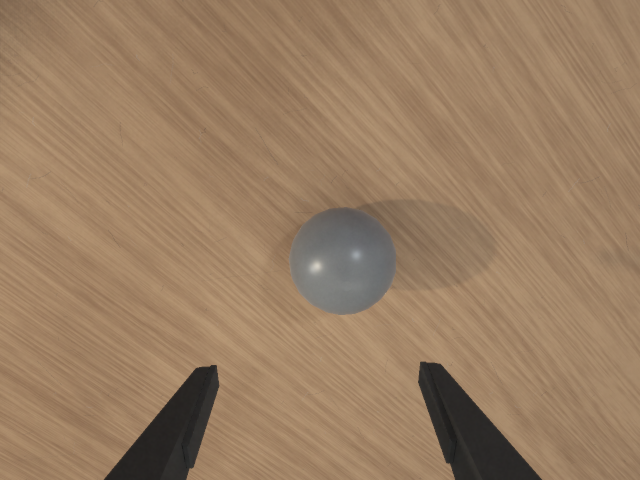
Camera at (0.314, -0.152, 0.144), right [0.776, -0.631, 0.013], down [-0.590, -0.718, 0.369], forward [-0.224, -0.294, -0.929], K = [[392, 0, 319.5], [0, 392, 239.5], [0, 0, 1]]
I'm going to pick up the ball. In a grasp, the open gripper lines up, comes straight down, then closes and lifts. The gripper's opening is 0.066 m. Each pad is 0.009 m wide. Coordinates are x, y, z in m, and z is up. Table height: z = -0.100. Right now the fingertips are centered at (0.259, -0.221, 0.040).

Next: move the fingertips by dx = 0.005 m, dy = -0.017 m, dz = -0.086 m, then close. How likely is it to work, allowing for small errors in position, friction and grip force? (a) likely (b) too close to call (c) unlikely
c

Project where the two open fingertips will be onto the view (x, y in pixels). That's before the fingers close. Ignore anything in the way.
(284, 280) and (405, 278)

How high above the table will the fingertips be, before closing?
0.054 m

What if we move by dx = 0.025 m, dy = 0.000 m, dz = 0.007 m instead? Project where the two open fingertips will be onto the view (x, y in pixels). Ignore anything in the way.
(272, 348) and (492, 344)

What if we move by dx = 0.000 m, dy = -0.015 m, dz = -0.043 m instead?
(264, 328) and (413, 326)
